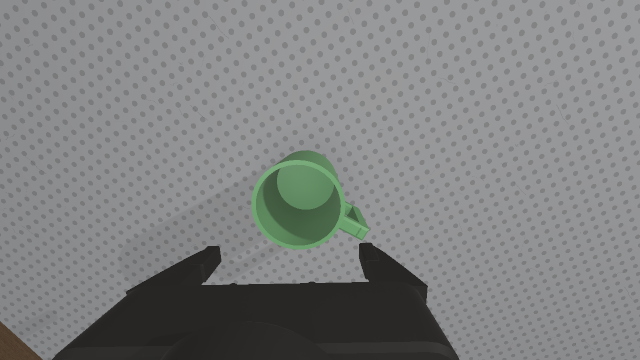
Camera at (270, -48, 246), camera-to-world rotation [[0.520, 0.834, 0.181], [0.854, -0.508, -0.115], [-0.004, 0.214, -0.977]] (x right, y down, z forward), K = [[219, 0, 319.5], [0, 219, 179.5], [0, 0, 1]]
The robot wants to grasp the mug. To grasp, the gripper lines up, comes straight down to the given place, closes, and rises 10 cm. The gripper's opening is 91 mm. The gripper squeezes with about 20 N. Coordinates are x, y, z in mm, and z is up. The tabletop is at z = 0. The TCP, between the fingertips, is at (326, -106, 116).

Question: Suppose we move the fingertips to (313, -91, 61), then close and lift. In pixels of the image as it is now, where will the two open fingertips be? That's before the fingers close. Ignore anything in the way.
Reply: (253, 201) and (356, 199)

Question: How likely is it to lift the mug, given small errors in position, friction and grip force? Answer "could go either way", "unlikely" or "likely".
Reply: likely
